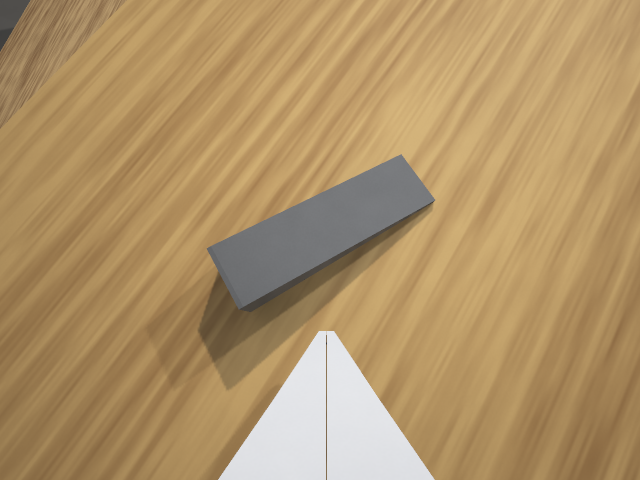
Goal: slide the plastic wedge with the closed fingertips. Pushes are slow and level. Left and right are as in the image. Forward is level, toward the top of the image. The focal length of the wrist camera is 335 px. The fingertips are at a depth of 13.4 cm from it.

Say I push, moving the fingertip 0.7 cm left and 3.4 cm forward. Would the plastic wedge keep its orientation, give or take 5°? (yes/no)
yes

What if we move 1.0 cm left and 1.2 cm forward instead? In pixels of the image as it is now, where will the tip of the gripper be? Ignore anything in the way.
(301, 308)

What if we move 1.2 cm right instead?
(356, 337)
